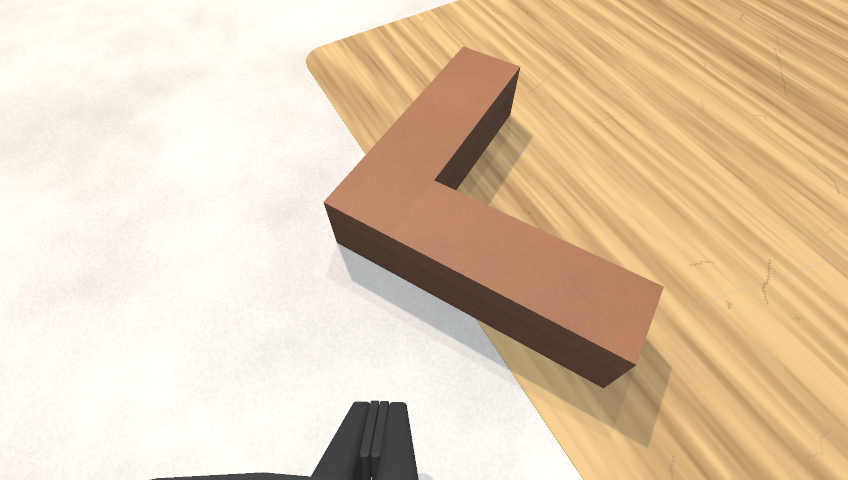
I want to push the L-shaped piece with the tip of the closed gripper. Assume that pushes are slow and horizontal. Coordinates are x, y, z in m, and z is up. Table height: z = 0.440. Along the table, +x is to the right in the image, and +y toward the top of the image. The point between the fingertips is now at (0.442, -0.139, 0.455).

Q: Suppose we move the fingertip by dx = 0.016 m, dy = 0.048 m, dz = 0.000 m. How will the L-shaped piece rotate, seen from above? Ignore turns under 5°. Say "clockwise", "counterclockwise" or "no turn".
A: no turn

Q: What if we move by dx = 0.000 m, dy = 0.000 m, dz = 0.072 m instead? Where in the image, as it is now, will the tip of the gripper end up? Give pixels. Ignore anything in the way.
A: (287, 213)
